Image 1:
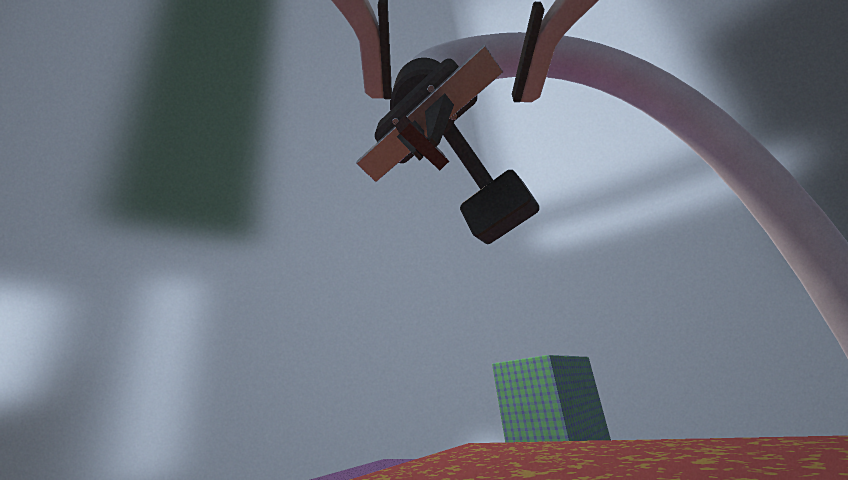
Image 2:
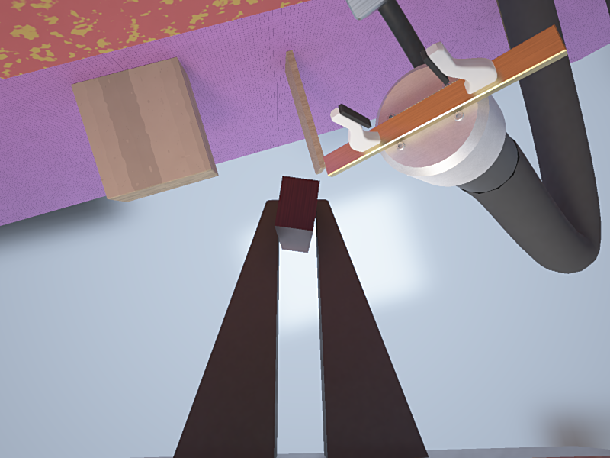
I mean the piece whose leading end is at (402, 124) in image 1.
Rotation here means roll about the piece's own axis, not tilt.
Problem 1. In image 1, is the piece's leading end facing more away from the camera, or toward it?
Toward

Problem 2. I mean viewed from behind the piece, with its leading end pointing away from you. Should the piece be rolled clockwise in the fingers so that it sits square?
No

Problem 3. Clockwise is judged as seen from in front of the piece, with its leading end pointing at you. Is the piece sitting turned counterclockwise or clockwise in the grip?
Counterclockwise
